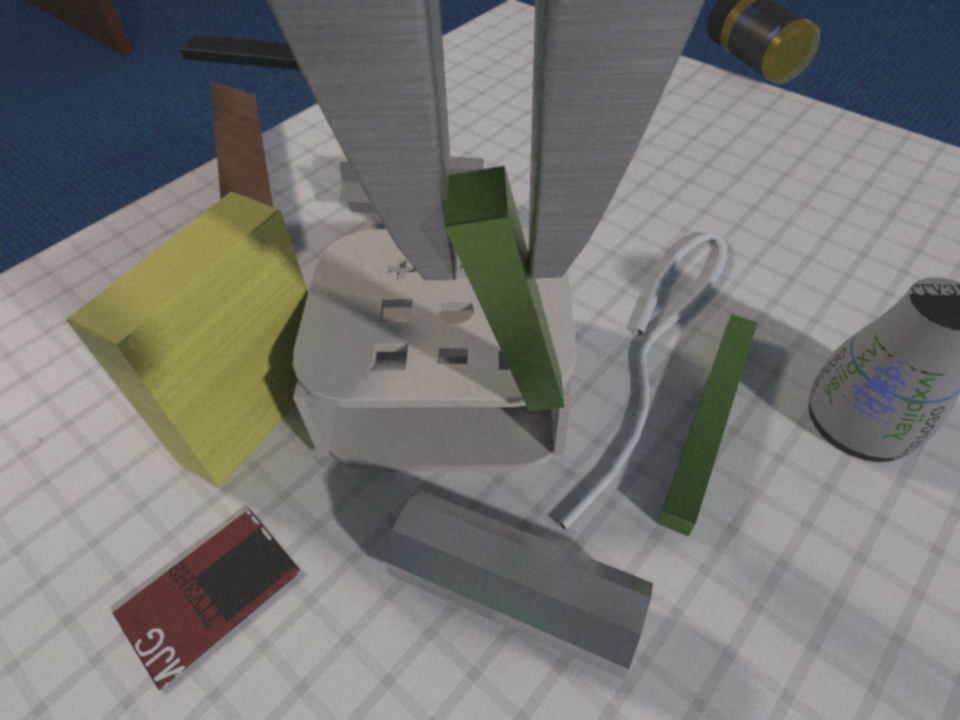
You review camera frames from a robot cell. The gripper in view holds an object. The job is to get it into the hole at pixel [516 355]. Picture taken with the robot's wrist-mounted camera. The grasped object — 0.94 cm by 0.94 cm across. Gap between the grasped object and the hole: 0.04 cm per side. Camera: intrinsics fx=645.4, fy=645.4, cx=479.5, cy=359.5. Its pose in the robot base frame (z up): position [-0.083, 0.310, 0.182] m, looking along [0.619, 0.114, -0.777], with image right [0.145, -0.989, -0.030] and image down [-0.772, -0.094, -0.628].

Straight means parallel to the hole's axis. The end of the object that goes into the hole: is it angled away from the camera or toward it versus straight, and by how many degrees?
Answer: Away from the camera, 16°
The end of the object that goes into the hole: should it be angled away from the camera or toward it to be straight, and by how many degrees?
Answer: Toward the camera, 16°
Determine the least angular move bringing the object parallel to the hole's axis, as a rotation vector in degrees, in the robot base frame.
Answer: [8, 17, 0]
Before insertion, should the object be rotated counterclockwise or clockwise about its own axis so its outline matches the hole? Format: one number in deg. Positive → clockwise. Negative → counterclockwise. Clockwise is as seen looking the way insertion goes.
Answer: 1
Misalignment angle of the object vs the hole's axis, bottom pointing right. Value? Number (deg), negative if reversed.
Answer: 9
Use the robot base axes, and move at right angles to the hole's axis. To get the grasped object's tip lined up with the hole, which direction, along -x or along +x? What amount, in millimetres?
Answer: +x, 14.9 mm
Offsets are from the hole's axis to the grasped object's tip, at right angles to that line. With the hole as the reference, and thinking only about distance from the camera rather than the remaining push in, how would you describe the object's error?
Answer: Closer to the camera than the target
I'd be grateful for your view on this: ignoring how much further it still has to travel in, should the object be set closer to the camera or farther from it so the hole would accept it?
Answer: farther
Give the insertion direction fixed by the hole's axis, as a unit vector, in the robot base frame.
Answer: [0.00, 0.00, -1.00]
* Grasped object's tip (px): [545, 393]
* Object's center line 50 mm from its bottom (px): [514, 305]
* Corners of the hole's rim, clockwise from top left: [498, 342], [533, 342], [534, 369], [498, 369]
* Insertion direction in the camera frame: [0.03, 0.63, 0.78]
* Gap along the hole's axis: 3.8 mm
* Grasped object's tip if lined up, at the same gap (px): [516, 347]
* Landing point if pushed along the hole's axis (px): [544, 401]
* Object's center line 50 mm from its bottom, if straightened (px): [557, 248]
